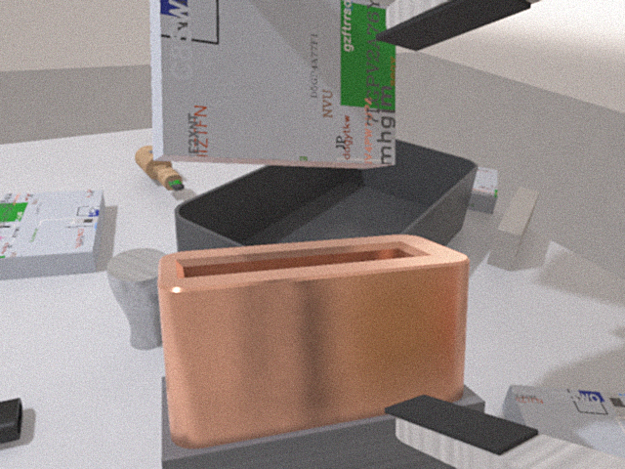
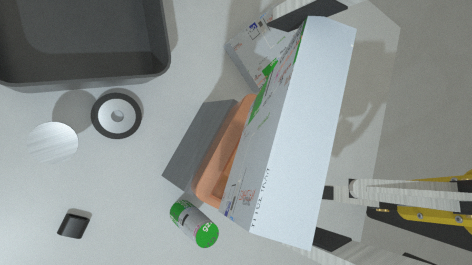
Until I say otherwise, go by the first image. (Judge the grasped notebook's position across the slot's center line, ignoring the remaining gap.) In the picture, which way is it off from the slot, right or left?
left
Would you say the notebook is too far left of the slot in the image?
Yes
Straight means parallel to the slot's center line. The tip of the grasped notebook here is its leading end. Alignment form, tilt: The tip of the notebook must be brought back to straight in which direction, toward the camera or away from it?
The tip must be brought back 8.4° away from the camera.
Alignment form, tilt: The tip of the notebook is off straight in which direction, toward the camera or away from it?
The tip is off straight by 8.4° toward the camera.
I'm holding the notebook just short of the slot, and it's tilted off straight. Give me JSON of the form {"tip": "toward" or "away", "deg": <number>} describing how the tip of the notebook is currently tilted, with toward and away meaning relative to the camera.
{"tip": "toward", "deg": 8.4}
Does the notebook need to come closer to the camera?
Yes.
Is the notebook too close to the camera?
No.
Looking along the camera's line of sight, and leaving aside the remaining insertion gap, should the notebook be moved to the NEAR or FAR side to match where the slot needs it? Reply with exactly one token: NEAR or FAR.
NEAR
